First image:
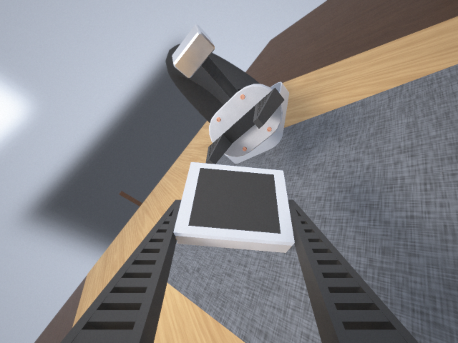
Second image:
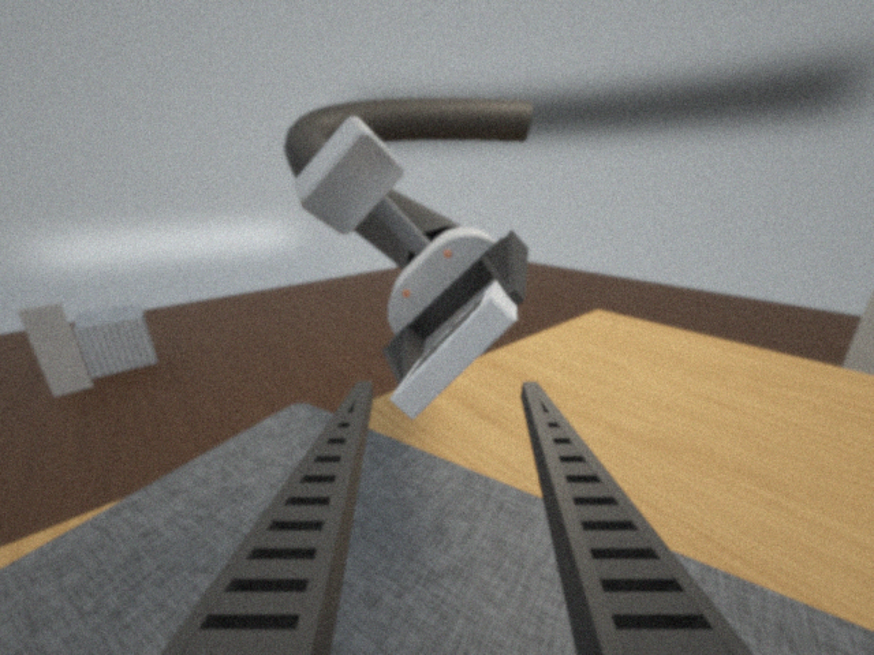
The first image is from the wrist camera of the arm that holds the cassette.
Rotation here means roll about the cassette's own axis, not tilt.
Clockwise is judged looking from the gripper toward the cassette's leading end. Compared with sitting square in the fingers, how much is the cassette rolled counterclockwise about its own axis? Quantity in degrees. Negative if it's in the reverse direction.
-4

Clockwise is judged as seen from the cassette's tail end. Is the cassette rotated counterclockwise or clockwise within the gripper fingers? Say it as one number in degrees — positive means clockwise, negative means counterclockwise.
4

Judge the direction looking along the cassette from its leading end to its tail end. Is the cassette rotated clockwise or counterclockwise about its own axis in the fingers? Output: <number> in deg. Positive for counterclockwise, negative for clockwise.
4
